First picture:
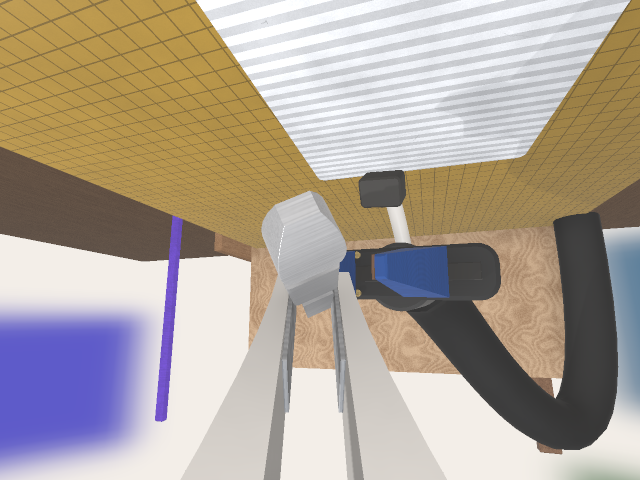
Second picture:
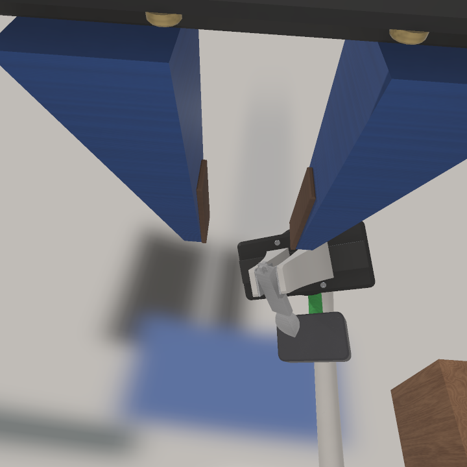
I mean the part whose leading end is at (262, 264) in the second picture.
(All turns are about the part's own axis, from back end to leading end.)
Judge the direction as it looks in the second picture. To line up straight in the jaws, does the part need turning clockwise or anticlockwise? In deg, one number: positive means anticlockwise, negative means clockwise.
24
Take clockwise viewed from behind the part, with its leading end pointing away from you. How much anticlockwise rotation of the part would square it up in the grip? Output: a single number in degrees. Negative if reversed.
-24
